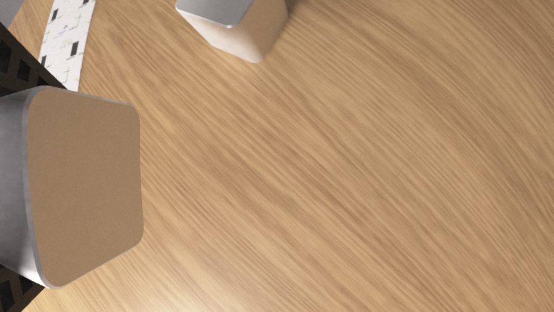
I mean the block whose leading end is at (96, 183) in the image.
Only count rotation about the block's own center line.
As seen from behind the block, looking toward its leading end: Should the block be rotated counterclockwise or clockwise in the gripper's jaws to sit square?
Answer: counterclockwise
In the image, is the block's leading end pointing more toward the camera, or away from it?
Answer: toward
